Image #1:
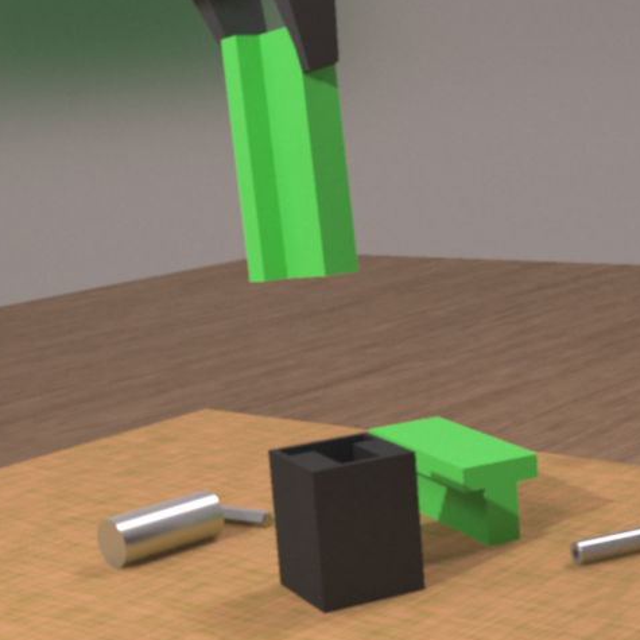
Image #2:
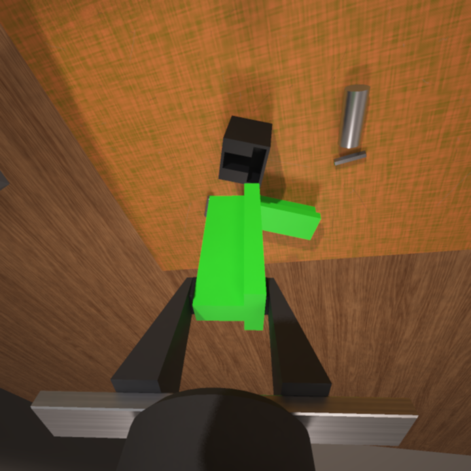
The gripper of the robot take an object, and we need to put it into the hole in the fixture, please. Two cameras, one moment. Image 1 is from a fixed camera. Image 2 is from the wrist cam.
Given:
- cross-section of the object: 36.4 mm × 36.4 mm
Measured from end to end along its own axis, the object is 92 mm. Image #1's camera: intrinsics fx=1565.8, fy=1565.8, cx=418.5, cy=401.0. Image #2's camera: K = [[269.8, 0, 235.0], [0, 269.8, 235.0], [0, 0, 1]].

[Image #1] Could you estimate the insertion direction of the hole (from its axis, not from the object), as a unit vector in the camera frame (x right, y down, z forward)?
[0.07, 0.97, 0.22]
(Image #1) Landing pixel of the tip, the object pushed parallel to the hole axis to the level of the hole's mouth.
[329, 452]
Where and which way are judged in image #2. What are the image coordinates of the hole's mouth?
[242, 164]
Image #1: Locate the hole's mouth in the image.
[340, 450]
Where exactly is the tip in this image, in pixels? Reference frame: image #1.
[315, 275]
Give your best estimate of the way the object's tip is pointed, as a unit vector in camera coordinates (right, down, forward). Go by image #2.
[0.03, -0.70, 0.71]
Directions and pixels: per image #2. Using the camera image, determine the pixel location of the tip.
[234, 203]
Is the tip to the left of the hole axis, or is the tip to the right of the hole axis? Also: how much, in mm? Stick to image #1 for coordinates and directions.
left, 4.3 mm
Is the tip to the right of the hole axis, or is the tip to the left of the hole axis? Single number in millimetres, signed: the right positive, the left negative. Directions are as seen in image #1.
-4.3
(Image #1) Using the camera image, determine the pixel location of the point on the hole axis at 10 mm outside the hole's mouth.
[338, 426]
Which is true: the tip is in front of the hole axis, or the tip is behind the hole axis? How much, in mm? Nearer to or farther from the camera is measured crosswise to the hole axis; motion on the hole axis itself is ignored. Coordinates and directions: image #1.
in front, 1.3 mm
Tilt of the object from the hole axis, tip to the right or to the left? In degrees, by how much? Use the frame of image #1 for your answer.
right, 2 degrees
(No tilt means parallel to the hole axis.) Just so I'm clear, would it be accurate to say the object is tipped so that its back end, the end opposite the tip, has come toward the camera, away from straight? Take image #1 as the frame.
No
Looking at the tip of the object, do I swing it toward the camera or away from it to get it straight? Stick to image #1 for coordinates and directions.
Away
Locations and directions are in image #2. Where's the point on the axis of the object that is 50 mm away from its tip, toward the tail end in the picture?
[232, 253]
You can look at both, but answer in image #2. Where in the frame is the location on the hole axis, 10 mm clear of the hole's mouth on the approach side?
[241, 169]
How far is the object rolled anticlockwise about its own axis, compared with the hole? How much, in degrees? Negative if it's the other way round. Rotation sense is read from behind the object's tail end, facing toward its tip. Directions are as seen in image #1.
10
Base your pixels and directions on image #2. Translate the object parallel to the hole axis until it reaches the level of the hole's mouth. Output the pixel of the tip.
[244, 159]
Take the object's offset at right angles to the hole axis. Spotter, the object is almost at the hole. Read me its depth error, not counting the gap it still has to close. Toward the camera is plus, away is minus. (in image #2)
+4.5 mm
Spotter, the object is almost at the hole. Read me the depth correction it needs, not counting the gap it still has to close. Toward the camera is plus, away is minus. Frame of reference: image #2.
-4.5 mm
